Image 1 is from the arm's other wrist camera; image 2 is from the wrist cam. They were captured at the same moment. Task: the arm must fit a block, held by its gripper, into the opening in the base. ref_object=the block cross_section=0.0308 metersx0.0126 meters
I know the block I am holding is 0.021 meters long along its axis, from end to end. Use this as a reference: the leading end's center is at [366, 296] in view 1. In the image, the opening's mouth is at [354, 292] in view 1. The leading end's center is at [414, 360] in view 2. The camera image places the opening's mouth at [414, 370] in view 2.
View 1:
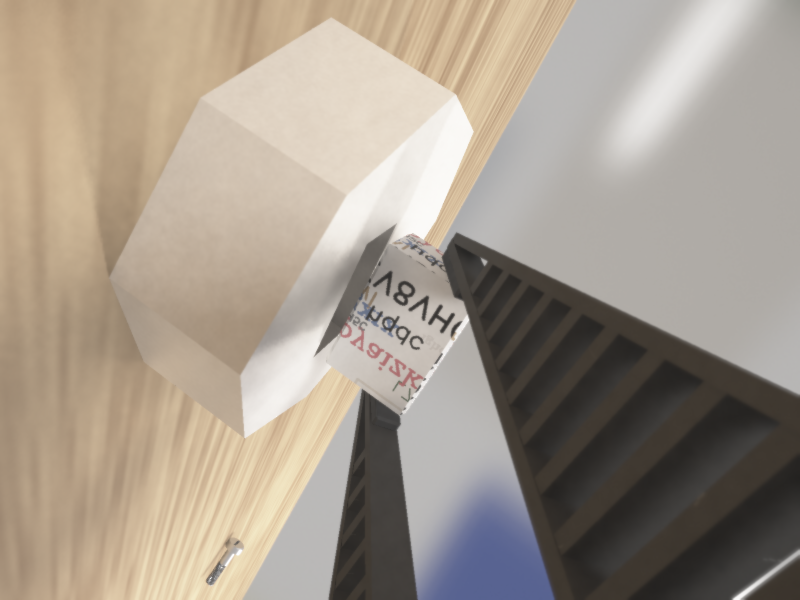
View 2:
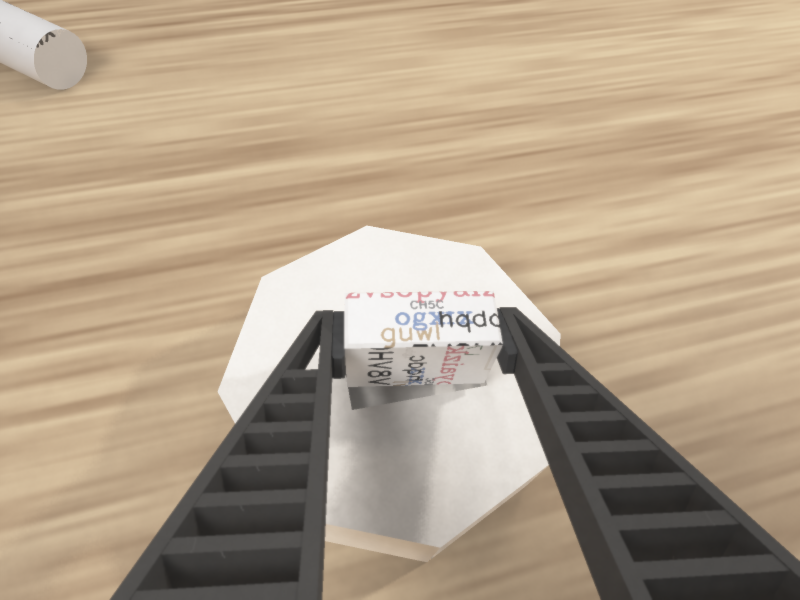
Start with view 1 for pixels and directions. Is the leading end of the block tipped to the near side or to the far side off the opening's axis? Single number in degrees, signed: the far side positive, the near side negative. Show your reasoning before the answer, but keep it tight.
If it were straight, the block would be seen about 79° from end-on
It's seen about 79° from end-on
Its rear end leans 79 - 79 = 0°
=> 0
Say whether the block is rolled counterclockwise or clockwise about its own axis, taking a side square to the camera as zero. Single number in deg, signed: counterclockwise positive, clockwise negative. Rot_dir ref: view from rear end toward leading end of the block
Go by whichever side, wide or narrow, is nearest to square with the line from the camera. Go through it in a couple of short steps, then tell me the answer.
Across its leading end, its midline runs from [337, 347] to [398, 239]
Square to the camera, that would run from [326, 353] to [406, 239]
So it's rolled about 27° counterclockwise
=> 27
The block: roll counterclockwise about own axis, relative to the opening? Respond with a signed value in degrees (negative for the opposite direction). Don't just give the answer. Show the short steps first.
Across its leading end, its midline runs from [337, 347] to [398, 239]
Matched to the opening, that would run from [342, 343] to [394, 242]
So it's rolled about 9° clockwise
=> -9
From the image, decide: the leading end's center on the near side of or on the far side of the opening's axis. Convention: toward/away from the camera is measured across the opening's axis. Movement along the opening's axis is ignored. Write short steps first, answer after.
View 1: leading end at [366, 296], opening at [354, 292]
View 2: leading end at [414, 360], opening at [414, 370]
Let g be the gap along the axis, d the offset away from view 1's camera, and s the offset downward in view 1
s ≈ -0.8 mm
In view 1 it looks 2.7 mm out along the axis: 0.98 g + 0.21 d = 2.7
In view 2 it looks 2.2 mm out along the axis: 0.41 g + 0.89 d - 0.21 s = 2.2
Solving: g = 2.5 mm, d = 1.1 mm
=> Far side
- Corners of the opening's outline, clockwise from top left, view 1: [367, 243], [397, 222], [343, 330], [313, 357]
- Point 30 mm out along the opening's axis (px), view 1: [472, 374]
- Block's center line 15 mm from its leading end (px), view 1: [424, 336]
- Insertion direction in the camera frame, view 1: [-0.82, -0.56, 0.13]
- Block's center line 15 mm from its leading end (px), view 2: [420, 330]
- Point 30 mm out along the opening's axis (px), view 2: [427, 304]
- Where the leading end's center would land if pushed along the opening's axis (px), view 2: [413, 365]
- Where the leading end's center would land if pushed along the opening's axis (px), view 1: [357, 289]
